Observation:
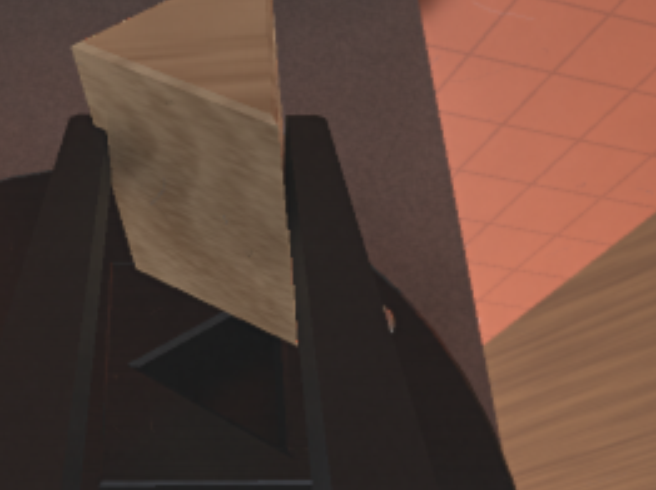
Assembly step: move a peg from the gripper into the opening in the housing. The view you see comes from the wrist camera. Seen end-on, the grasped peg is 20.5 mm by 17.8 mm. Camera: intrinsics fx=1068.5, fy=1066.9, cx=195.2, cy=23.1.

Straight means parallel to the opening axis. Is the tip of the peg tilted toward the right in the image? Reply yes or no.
yes
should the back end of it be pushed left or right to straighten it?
right
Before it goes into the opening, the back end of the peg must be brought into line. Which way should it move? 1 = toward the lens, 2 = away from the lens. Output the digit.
1
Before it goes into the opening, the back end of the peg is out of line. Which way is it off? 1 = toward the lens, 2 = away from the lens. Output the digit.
2
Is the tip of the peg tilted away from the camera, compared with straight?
No
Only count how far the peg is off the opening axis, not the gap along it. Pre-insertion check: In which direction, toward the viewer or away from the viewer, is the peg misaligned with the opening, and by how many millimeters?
Away from the viewer, 1.2 mm
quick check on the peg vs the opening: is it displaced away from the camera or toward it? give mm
away from the camera, 1.2 mm
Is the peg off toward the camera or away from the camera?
away from the camera
